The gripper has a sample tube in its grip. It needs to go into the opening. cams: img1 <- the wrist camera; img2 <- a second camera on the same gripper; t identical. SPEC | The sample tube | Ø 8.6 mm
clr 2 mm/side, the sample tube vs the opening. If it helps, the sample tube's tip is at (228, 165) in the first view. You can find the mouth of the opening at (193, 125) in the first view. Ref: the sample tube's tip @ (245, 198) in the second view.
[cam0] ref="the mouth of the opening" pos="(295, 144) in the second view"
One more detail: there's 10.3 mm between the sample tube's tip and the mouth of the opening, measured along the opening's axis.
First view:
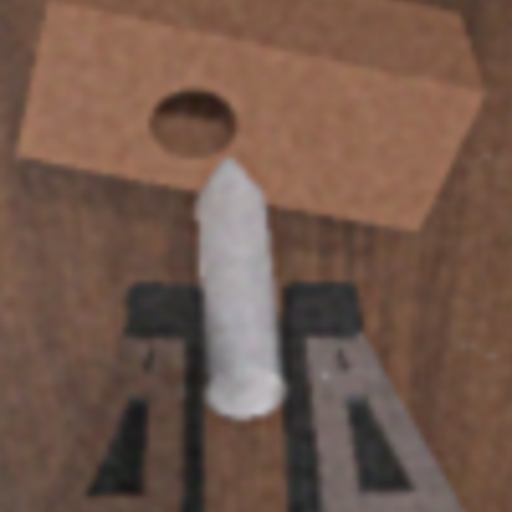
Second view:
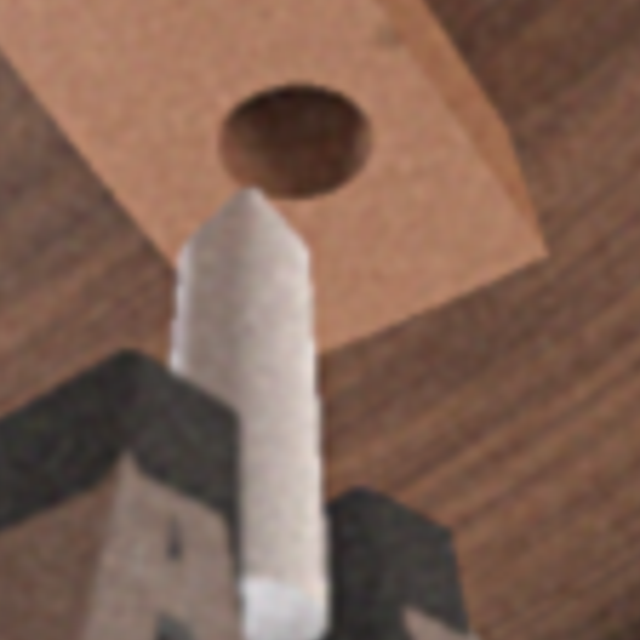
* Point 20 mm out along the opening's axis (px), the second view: (309, 306)
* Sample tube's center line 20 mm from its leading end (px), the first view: (236, 270)
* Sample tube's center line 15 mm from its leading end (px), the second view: (243, 330)
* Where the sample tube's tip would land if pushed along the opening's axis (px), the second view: (244, 120)

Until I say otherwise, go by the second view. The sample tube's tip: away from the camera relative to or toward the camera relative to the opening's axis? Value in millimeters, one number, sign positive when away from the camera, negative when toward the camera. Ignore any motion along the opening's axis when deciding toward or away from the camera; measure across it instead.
-2.8

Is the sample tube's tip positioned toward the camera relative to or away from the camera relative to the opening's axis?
Toward
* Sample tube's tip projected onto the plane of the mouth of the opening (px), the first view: (226, 118)

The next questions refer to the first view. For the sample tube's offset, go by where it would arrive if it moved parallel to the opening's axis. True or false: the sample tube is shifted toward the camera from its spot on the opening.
True

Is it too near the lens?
Yes
